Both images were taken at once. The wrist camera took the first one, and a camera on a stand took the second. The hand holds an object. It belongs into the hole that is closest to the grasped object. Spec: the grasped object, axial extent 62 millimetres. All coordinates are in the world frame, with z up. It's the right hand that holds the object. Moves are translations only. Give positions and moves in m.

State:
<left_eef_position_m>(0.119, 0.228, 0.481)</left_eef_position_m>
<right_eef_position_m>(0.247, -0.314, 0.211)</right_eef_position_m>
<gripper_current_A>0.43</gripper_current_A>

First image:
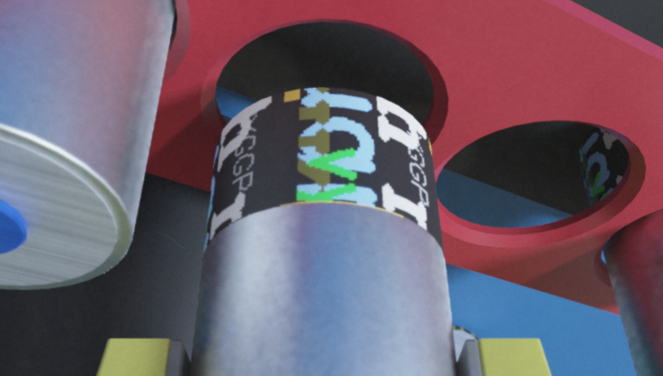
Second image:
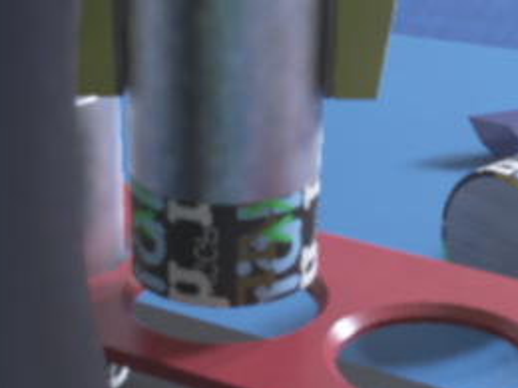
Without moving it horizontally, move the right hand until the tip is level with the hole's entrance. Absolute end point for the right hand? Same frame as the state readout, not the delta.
(0.247, -0.314, 0.204)
